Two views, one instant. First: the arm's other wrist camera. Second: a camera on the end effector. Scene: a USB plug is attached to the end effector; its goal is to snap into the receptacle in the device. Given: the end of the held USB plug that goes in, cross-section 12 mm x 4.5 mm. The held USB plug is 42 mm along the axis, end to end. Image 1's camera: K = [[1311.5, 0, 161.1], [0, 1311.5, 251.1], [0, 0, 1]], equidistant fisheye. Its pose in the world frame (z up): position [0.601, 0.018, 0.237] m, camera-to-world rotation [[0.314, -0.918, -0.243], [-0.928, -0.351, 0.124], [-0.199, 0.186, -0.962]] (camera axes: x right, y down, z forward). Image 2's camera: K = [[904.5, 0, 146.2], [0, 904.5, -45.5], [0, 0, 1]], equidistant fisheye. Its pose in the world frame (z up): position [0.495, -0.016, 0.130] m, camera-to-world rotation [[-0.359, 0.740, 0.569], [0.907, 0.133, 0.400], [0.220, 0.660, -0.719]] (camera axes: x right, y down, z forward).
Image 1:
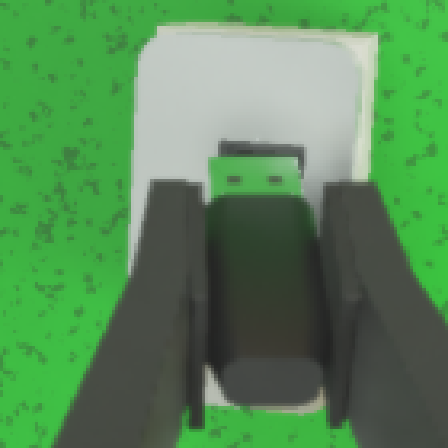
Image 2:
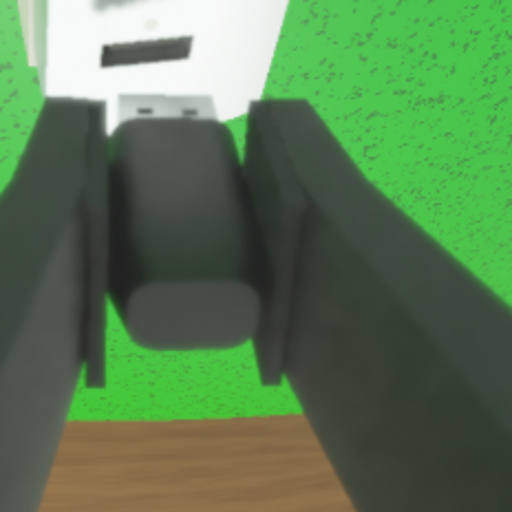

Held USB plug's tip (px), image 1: (251, 169)
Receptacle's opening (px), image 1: (260, 160)
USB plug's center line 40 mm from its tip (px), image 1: (271, 371)
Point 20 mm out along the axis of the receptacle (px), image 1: (241, 179)
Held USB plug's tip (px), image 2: (164, 108)
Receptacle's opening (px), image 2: (146, 51)
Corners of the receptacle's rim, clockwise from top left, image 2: (100, 43), (194, 33), (189, 59), (98, 69)
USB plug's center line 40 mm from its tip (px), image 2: (191, 304)
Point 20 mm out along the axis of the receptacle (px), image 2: (183, 175)
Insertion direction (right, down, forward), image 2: [-0.22, -0.66, 0.72]
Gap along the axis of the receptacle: 9.8 mm
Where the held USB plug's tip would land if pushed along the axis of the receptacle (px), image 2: (146, 51)
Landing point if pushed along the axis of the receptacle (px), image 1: (260, 161)
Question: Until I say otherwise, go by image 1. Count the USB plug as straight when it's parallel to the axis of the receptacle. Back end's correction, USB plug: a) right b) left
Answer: b
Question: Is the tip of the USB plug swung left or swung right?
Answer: It's swung left.
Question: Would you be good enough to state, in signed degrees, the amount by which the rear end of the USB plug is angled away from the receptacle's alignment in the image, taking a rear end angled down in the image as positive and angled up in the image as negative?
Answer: +27°
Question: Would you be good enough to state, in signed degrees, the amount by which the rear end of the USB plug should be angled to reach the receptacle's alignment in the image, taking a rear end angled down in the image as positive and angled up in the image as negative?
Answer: -27°
